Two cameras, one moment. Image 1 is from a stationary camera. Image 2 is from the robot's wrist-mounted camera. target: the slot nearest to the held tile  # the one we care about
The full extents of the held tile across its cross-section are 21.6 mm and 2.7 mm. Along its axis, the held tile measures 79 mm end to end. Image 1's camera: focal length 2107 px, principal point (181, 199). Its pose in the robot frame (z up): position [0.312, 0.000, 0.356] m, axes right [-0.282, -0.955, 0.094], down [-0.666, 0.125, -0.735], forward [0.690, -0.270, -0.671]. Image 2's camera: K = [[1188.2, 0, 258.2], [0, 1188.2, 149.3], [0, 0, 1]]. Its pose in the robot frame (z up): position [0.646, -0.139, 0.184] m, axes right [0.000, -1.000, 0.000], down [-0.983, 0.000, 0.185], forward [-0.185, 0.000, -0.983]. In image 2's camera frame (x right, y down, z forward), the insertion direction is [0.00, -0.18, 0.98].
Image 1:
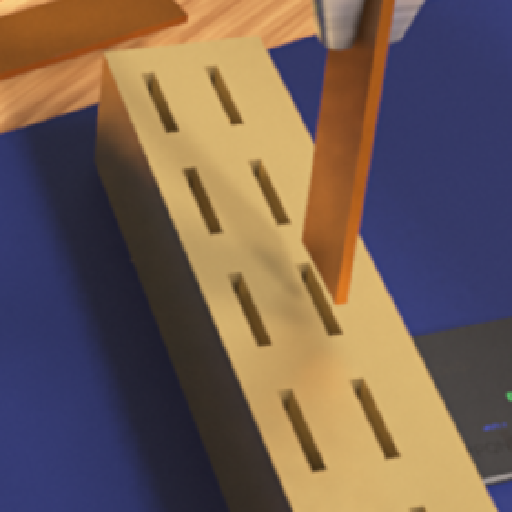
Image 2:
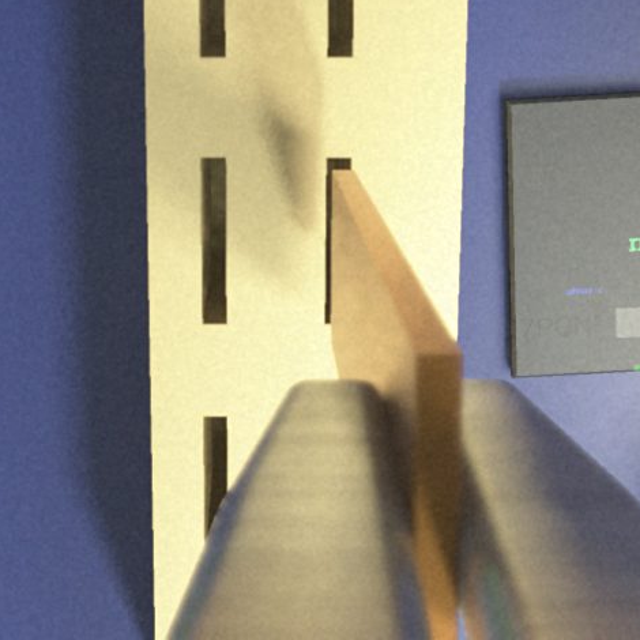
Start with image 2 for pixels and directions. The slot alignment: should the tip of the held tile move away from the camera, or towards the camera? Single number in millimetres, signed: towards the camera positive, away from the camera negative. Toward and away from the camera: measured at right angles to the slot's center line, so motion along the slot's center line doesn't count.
-0.2
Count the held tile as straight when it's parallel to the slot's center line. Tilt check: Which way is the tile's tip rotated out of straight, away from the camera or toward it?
The tip is rotated 4° away from the camera.
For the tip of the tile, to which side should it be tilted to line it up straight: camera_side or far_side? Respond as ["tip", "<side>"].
["tip", "camera_side"]
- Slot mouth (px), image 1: (318, 298)
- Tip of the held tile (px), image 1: (323, 272)
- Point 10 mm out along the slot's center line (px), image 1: (325, 265)
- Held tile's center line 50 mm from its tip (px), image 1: (352, 82)
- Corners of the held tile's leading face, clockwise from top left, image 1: (301, 241), (312, 240), (347, 304), (335, 306)
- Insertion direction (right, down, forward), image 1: [-0.09, 0.74, 0.67]
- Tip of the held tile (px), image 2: (342, 257)
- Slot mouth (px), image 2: (337, 242)
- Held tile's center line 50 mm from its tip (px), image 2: (384, 383)
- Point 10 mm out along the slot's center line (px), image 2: (343, 263)
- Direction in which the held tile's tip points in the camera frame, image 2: [0.00, -0.11, 0.99]
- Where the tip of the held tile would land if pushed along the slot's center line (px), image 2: (338, 240)
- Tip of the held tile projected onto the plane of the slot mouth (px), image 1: (318, 298)
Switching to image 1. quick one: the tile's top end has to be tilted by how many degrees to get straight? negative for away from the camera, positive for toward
+4°
